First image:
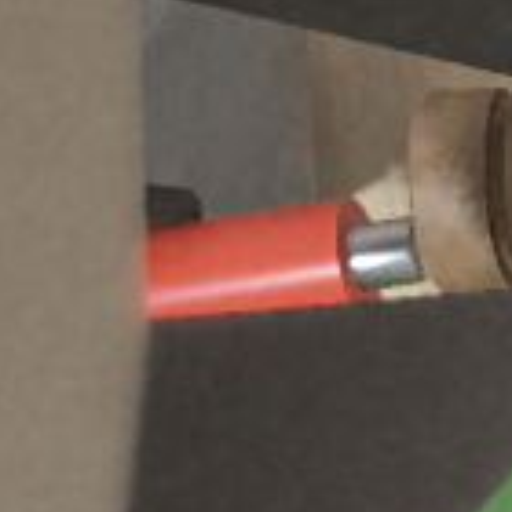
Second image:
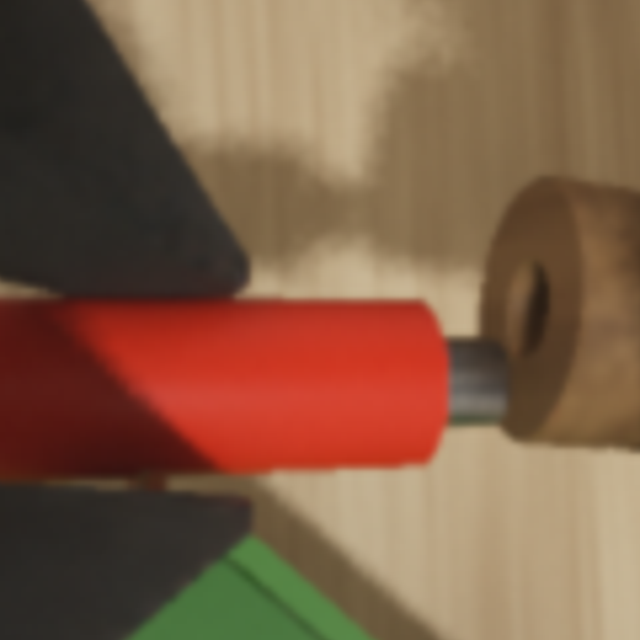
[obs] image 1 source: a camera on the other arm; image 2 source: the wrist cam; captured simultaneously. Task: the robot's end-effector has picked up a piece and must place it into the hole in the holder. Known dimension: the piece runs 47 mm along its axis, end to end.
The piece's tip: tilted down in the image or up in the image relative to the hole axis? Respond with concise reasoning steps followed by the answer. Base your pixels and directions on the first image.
Tip at [420, 248]
20 mm back along its center line: [196, 284]
If it were straight, that would be at [192, 264]
The difference has a component of 20.7 px down in the image
At about 10.69 px/mm, that's 20.7 / 10.69 = 1.9 mm
Its tail end leans asin(1.9 / 20) = 5° that way, so its tip points up in the image
So: Up

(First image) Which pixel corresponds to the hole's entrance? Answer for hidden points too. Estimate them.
[437, 191]

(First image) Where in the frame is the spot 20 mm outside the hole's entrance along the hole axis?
[209, 205]

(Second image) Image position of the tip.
[492, 381]

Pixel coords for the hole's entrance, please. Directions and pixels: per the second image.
[527, 309]

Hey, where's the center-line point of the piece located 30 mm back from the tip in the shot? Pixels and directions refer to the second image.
[41, 388]

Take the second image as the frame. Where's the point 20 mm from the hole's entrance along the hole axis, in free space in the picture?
[246, 279]

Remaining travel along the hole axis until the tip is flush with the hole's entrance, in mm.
2.0 mm

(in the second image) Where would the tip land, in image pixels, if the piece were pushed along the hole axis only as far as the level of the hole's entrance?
[518, 383]

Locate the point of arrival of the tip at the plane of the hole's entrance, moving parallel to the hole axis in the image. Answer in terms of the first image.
[442, 247]

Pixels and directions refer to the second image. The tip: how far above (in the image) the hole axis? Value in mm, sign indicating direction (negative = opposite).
-5.4

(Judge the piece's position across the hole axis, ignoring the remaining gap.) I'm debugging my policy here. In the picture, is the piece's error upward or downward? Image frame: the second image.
Downward

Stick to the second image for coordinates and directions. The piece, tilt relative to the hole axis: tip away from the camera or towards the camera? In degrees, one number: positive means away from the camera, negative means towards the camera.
0
